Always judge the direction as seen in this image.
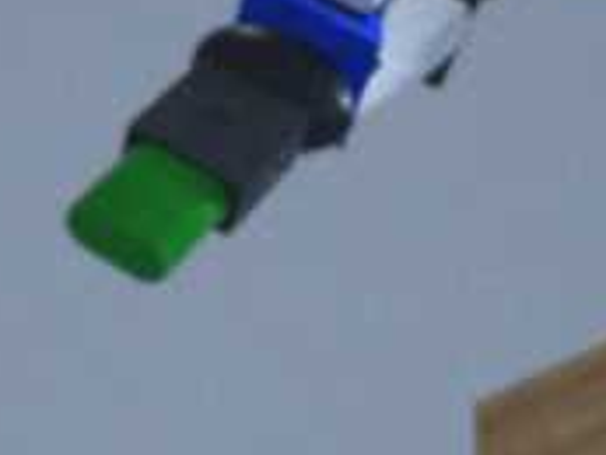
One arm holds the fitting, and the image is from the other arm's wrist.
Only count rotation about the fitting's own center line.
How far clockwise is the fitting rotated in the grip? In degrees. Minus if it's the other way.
0
